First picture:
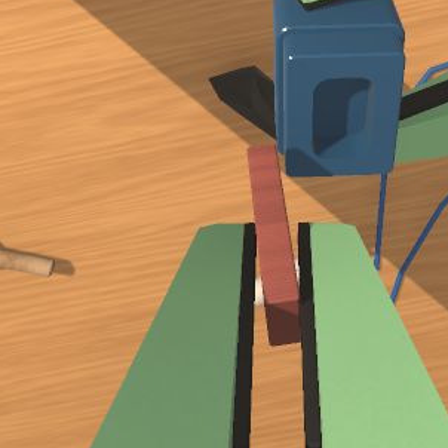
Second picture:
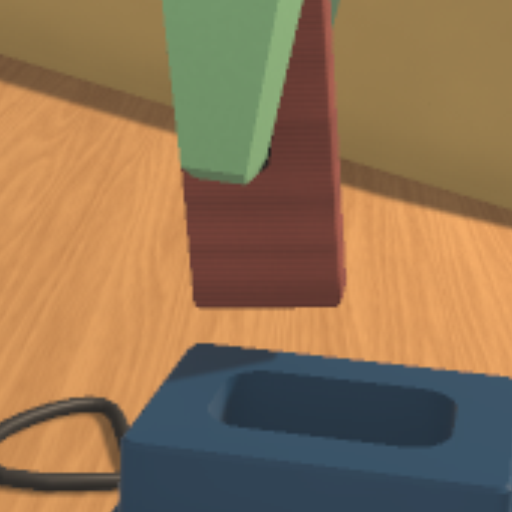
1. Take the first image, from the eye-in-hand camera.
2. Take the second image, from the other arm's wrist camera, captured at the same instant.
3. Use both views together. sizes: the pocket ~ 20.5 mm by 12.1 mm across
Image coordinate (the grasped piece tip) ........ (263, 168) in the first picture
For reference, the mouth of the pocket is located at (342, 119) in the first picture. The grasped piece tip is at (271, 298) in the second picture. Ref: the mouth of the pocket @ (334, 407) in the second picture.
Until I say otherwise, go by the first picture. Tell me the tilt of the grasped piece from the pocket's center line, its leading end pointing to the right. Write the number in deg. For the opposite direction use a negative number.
-4
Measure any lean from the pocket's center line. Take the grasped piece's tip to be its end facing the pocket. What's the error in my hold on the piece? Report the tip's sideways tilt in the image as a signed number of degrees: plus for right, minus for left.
-4°
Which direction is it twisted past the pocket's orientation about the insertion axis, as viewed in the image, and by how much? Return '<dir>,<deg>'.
counterclockwise,3
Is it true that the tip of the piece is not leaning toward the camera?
No
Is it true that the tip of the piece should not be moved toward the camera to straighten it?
Yes
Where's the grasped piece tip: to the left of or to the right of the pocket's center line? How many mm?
Left, 17 mm
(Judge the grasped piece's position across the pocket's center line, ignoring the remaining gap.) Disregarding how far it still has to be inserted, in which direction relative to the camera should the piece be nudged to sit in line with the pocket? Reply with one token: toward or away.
toward
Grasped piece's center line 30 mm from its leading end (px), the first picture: (282, 308)
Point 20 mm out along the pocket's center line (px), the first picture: (357, 195)
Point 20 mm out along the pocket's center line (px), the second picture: (346, 177)
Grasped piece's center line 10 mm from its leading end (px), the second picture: (264, 199)
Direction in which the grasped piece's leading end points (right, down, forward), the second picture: [0.06, 0.96, 0.29]
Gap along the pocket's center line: 3 mm
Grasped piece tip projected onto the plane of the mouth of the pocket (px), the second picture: (269, 330)
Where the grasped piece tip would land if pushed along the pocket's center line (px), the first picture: (263, 156)
